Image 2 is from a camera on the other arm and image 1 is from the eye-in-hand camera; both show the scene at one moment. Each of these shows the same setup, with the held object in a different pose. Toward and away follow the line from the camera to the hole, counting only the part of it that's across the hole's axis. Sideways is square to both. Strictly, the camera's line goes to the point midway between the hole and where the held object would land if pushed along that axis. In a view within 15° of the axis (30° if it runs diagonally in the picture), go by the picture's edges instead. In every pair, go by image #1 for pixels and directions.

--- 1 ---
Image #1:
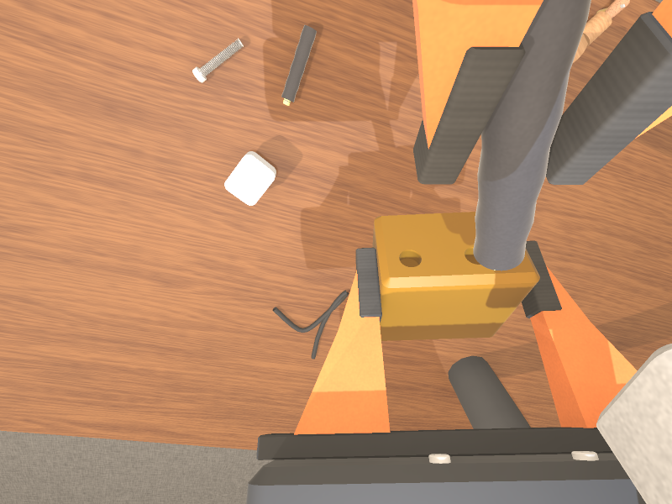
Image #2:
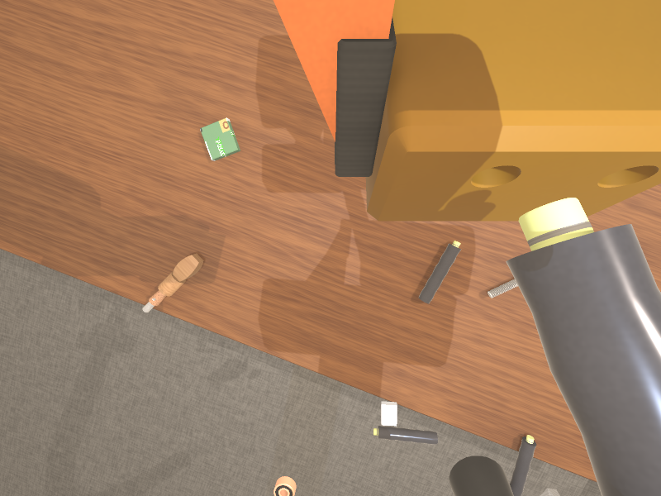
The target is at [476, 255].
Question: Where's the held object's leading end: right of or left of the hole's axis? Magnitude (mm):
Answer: right, 6 mm

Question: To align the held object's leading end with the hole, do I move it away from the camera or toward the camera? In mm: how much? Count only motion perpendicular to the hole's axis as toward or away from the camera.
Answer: away, 8 mm

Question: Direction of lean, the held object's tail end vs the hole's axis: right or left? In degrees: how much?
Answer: left, 12°

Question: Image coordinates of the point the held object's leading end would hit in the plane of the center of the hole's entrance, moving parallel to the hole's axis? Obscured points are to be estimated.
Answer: [485, 280]

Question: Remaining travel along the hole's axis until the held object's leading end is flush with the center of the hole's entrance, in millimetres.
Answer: 10 mm

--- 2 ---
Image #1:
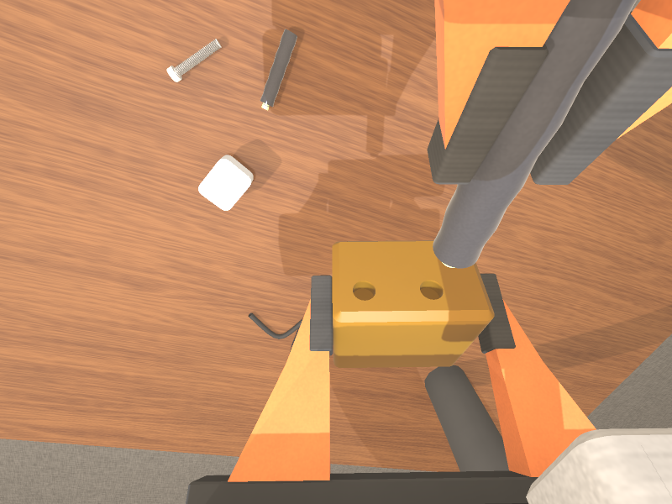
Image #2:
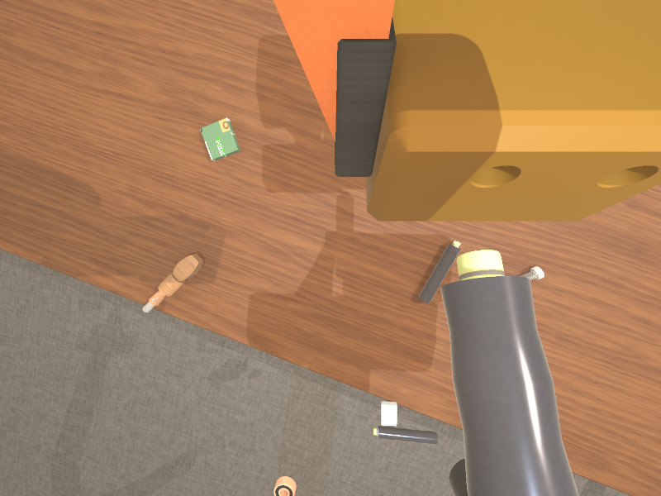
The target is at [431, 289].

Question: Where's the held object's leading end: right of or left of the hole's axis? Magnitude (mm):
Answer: right, 1 mm

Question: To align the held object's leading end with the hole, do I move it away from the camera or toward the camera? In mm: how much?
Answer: toward, 4 mm

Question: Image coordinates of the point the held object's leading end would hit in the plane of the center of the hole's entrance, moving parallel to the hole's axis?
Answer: [439, 282]

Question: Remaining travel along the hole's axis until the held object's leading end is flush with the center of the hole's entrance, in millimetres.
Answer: 13 mm

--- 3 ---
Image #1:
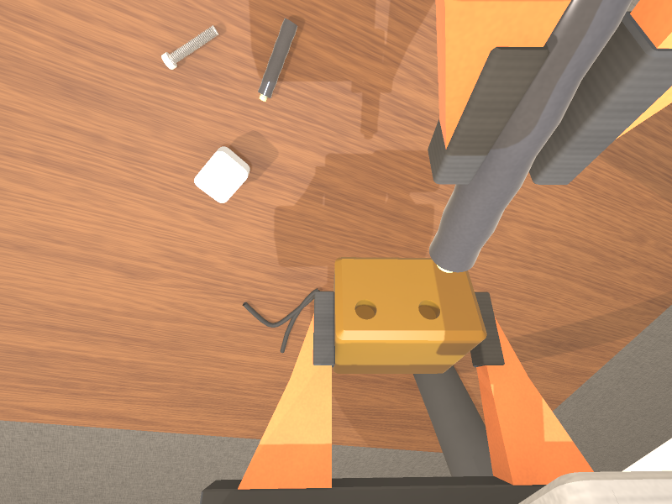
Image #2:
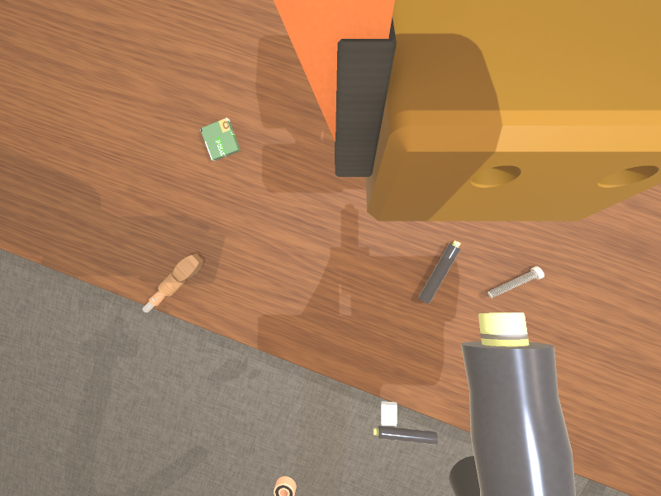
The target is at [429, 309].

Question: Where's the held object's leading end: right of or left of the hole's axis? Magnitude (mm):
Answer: left, 3 mm

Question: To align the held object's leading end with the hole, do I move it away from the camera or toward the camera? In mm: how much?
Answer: toward, 4 mm

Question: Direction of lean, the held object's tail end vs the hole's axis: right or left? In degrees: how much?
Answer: left, 3°

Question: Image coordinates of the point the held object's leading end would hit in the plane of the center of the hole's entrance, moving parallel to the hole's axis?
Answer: [427, 297]

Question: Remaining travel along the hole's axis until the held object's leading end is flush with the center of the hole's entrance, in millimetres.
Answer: 22 mm

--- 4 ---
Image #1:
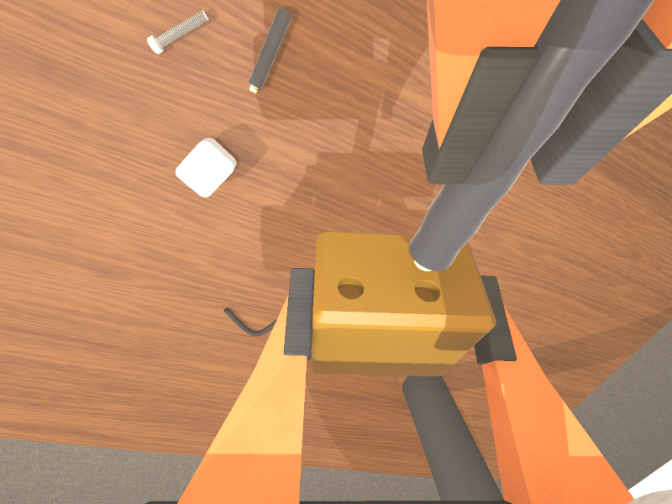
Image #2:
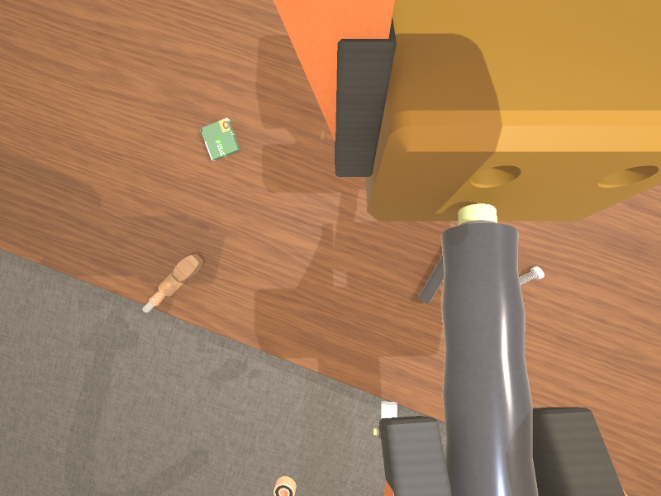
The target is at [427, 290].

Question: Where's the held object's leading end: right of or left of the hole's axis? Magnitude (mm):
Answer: left, 5 mm

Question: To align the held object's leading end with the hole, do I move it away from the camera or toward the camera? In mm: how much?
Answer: toward, 7 mm

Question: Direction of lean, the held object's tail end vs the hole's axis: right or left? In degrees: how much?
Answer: right, 4°

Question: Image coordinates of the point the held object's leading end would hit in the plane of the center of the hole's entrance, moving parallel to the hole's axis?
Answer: [421, 267]

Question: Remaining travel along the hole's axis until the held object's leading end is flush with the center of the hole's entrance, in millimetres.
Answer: 3 mm
